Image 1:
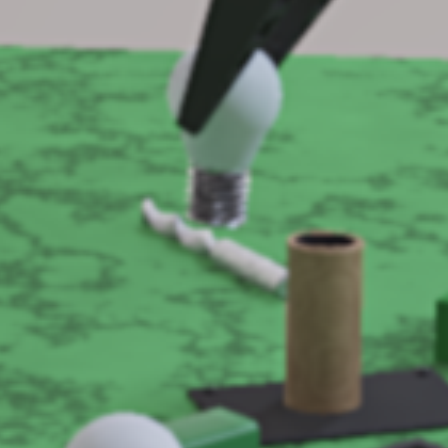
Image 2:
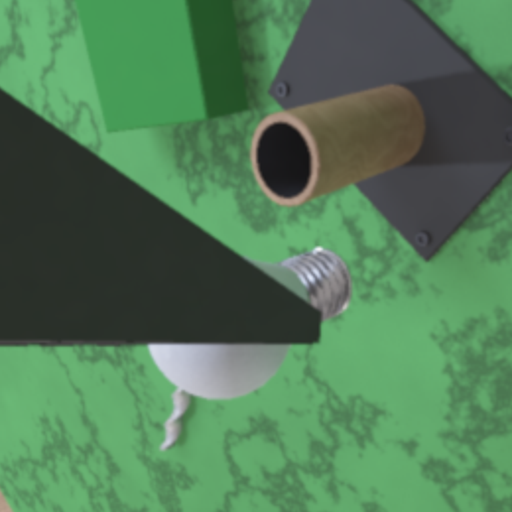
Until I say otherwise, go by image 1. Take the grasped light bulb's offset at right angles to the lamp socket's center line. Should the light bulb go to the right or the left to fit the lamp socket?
It should go to the right.
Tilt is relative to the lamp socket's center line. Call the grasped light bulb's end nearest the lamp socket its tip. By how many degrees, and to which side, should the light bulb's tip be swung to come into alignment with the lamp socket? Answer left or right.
4 degrees, right
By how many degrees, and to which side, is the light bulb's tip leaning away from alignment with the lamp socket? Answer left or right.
4 degrees, left
